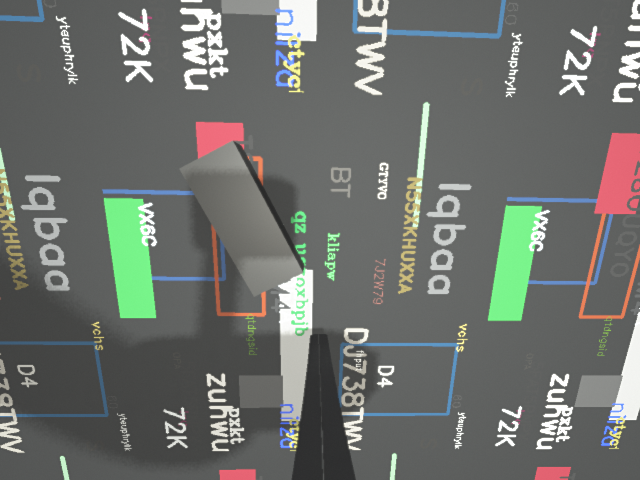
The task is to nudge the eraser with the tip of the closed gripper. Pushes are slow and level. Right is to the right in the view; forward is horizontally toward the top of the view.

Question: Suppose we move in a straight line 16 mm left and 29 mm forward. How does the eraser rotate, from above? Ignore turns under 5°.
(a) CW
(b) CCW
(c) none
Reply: c

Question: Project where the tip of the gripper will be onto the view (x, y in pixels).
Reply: (278, 272)

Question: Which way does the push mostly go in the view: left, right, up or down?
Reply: up

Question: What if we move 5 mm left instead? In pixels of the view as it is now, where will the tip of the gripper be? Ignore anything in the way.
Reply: (306, 340)

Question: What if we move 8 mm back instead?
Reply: (318, 357)

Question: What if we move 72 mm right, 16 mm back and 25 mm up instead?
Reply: (533, 422)

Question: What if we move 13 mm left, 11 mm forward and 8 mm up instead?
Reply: (284, 326)
